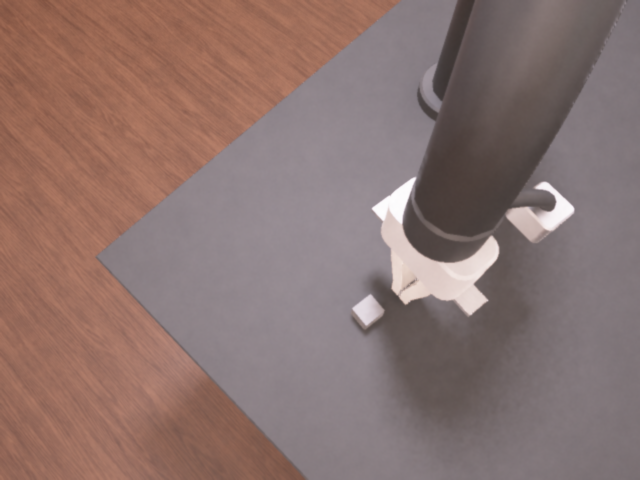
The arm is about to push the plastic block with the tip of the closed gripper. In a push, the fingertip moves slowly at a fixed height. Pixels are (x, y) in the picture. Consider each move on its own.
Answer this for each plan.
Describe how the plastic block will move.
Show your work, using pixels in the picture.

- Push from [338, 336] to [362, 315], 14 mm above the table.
Center of mass: [367, 312]
The line of the push goes through the center of mass.
That leaves almost no lever to turn it.
Answer: It slides along with almost no turn.

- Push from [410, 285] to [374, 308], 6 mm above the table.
Center of mass: [367, 312]
The line of the push goes through the center of mass.
That leaves almost no lever to turn it.
Answer: It slides along with almost no turn.
